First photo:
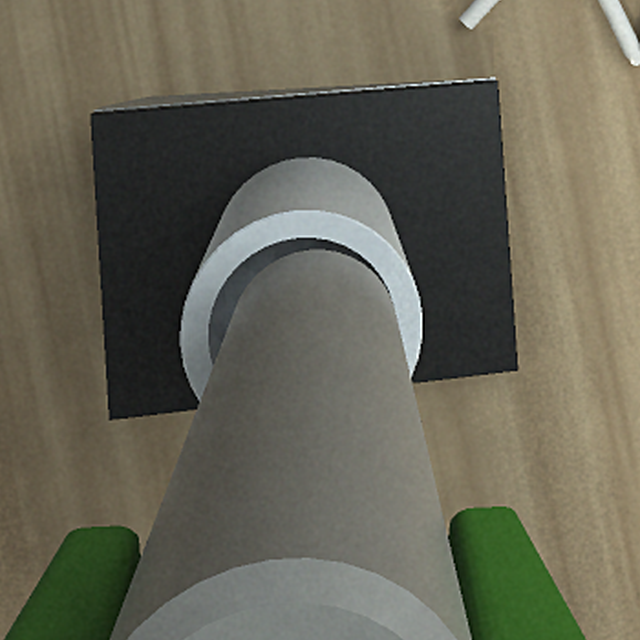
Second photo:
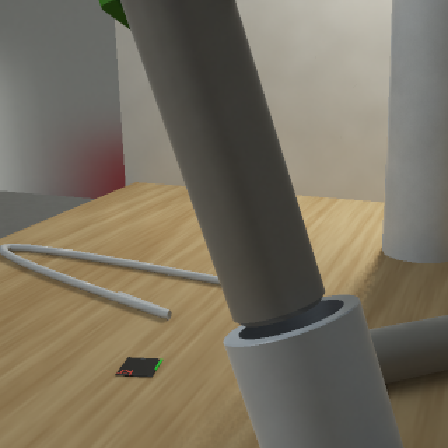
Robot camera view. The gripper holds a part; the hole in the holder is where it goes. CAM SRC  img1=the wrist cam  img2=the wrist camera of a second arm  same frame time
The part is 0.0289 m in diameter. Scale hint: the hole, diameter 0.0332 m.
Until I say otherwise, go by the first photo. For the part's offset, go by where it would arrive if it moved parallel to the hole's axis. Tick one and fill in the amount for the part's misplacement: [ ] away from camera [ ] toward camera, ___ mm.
Toward camera, 1 mm

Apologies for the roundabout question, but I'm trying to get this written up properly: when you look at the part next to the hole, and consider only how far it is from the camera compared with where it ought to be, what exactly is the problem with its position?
It's too close to the camera

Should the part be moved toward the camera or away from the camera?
away from the camera

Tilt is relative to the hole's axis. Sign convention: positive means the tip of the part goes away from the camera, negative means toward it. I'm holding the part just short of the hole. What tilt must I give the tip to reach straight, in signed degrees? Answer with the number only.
-2

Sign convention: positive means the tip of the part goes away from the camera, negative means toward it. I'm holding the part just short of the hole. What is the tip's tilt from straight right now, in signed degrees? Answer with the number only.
2

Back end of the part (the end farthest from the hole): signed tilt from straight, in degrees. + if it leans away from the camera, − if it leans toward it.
-2°

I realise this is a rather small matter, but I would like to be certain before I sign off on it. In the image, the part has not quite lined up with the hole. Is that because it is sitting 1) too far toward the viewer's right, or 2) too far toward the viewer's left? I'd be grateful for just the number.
1
